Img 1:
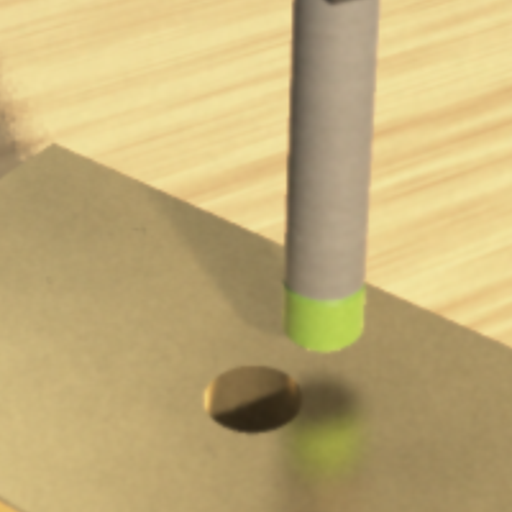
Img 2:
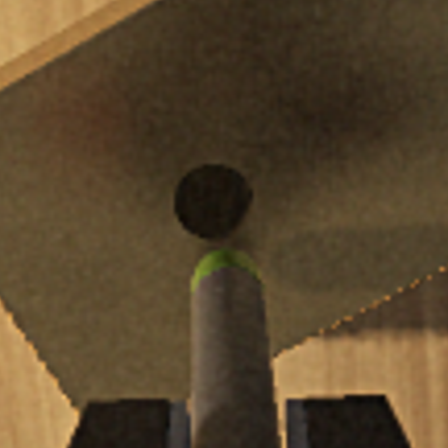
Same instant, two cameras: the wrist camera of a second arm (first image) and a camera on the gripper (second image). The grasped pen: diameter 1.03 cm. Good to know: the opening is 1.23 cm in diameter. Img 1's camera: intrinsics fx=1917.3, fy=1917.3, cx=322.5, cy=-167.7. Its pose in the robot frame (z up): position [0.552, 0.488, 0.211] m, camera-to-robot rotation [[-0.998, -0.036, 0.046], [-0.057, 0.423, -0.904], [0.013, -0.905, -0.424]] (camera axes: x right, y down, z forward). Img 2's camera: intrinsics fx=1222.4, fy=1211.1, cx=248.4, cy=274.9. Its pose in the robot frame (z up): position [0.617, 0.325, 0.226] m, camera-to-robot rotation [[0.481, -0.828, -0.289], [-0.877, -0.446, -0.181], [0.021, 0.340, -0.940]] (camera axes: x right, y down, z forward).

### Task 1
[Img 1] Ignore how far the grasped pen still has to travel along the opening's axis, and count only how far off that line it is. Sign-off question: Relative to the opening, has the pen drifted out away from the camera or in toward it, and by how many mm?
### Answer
Out away from the camera, 6.2 mm

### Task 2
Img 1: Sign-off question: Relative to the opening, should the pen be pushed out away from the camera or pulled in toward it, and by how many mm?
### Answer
In toward the camera, 6.2 mm

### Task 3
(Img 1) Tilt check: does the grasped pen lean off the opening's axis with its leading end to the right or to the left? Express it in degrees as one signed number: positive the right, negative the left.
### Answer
-1.3

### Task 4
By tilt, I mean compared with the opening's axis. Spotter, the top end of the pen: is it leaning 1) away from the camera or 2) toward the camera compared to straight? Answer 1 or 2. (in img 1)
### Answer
1

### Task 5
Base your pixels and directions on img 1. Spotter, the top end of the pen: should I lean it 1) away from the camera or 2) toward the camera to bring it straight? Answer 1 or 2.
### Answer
2

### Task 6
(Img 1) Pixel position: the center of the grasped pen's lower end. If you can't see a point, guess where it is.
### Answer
(322, 330)

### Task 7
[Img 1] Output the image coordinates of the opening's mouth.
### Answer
(253, 398)

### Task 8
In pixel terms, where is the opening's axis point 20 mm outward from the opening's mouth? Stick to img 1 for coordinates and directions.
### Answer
(253, 269)

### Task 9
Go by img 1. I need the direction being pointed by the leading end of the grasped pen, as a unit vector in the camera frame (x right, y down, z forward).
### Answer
[-0.04, 0.92, 0.40]

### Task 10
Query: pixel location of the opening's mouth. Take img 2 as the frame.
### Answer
(213, 202)

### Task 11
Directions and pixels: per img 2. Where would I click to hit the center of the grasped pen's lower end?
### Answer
(227, 277)

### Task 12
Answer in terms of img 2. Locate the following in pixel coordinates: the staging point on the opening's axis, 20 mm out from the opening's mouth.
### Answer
(212, 243)

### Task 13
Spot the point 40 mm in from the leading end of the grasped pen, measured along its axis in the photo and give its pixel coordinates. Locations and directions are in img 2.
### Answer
(233, 399)

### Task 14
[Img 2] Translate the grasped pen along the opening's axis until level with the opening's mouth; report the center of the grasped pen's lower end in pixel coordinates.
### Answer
(227, 265)

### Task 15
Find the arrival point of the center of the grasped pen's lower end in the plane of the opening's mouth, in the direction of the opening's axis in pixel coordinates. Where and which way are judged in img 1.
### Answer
(321, 365)
